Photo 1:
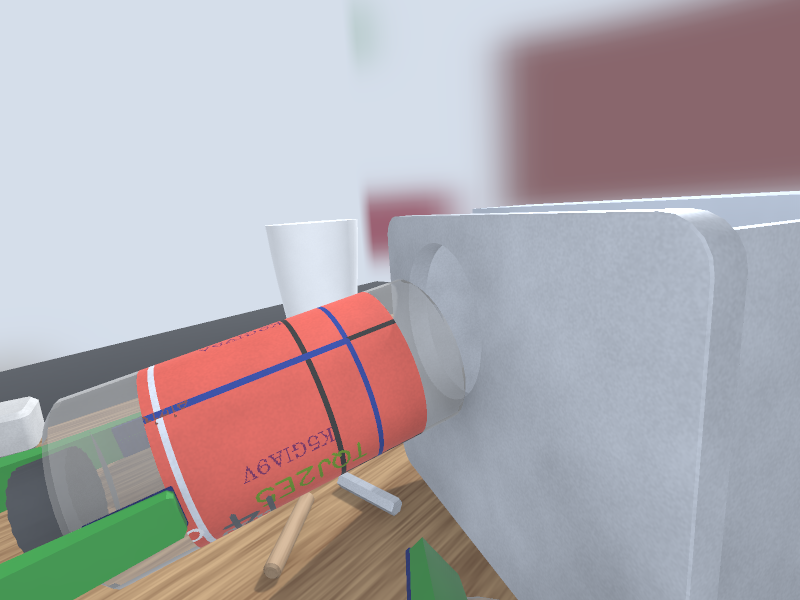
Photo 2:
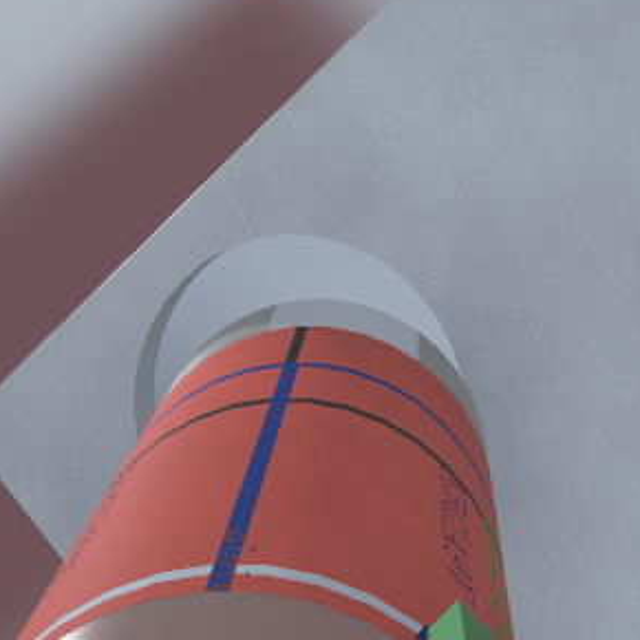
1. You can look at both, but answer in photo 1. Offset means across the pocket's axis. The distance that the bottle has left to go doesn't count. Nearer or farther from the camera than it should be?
farther

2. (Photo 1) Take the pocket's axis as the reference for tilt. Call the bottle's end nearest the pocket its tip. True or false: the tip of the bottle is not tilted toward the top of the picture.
False

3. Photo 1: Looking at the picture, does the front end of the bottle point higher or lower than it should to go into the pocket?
higher

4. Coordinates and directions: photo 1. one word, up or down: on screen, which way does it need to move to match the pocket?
up

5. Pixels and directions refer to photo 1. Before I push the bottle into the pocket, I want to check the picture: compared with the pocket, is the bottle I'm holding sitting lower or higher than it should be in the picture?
lower

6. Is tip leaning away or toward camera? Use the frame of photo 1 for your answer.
away
